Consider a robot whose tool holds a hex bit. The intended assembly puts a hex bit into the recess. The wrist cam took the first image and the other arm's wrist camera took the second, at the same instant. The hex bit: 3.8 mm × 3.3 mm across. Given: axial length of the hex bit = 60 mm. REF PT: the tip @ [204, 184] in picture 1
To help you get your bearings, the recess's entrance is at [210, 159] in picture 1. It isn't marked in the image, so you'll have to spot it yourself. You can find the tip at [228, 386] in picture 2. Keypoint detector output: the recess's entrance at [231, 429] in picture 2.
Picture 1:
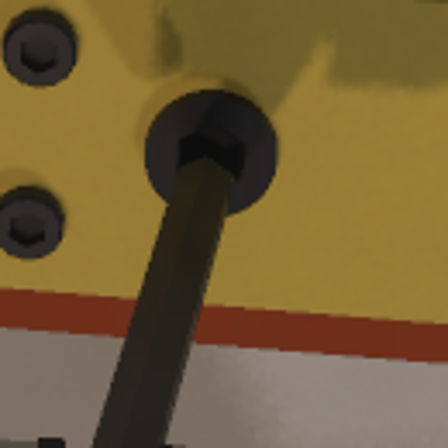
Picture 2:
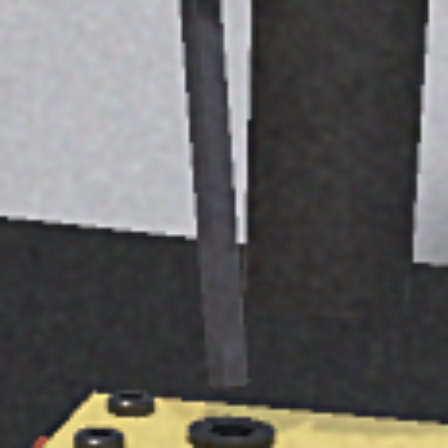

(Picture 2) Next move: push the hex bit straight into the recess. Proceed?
No. Swing the hex bit's tail end 5.7 deg to the right and 5.7 deg toward the viewer, pivoting on its tip. Then slide it straight in.
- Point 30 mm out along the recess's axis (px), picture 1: [208, 420]
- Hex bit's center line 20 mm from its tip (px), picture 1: [163, 326]
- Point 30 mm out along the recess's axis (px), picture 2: [240, 93]
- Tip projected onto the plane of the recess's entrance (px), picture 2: [227, 427]
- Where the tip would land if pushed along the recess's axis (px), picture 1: [204, 153]

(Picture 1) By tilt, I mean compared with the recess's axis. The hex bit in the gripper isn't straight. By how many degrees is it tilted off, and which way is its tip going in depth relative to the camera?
5.1°, tip away from the camera

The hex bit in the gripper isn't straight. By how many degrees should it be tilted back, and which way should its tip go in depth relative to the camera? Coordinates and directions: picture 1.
5.1°, tip toward the camera
